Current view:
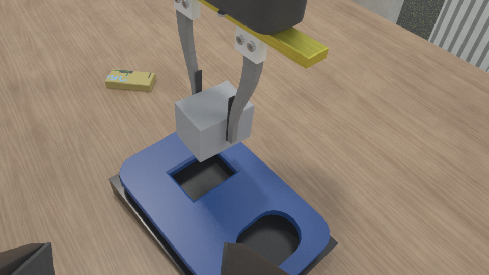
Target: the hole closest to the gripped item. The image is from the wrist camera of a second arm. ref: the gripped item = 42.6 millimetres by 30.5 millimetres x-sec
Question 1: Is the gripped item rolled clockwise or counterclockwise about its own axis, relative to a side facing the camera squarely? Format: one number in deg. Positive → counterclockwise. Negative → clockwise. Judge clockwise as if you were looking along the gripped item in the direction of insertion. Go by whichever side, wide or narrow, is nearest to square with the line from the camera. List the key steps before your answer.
Across its leading end, its midline runs from [188, 148] to [236, 124]
Square to the camera, that would run from [184, 134] to [242, 137]
So it's rolled about 36° counterclockwise
=> 36
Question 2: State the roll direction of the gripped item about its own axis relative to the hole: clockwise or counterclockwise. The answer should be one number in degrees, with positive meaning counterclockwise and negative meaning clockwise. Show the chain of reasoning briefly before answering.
Across its leading end, its midline runs from [188, 148] to [236, 124]
Matched to the hole, that would run from [190, 149] to [235, 123]
So it's rolled about 5° clockwise
=> -5
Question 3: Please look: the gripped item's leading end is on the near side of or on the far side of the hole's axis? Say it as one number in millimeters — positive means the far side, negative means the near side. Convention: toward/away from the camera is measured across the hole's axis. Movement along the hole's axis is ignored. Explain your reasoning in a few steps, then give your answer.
Leading end at [213, 135], hole at [204, 171]
Gap along the axis ≈ 37.7 mm
Pushed straight in, it lands at [211, 166]
Its miss has a component of 5.1 px to the far side
Scale that way ≈ 1.04 px/mm
Offset = 5.1 / 1.04 = 4.9 mm
=> 4.9
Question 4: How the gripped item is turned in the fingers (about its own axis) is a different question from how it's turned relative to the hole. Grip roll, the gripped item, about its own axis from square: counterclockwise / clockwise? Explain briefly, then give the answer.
Across its leading end, its midline runs from [188, 148] to [236, 124]
Square in the fingers, that would run from [190, 149] to [235, 123]
So it's rolled about 5° clockwise
=> Clockwise
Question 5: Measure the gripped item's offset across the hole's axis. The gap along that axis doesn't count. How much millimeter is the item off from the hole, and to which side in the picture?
5.4 mm to the right
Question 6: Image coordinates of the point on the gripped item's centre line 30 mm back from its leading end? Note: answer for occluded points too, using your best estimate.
[214, 105]
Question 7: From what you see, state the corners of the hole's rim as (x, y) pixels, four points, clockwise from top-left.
[169, 172], [212, 145], [237, 170], [194, 200]
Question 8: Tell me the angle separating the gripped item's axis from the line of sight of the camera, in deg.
42°
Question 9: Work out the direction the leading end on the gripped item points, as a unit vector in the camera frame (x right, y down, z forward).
[-0.09, 0.67, 0.74]
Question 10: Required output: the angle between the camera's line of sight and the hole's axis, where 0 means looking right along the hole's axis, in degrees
35°
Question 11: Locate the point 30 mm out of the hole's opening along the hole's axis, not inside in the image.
[205, 147]
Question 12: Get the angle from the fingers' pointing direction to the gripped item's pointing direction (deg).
2°
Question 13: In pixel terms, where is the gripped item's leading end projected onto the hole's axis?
[205, 140]
